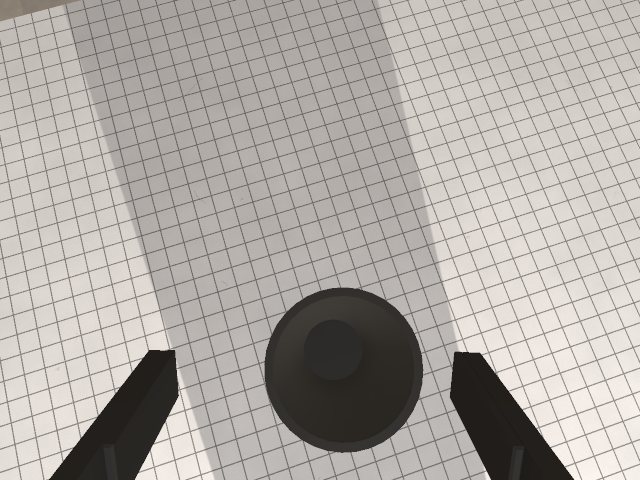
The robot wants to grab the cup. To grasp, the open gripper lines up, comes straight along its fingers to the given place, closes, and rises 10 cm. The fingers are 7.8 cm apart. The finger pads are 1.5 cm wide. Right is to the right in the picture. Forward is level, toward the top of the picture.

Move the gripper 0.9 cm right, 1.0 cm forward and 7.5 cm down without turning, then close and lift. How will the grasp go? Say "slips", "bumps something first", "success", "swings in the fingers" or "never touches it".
success

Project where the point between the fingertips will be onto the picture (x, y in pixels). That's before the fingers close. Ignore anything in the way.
[334, 331]

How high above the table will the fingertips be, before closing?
7.5 cm
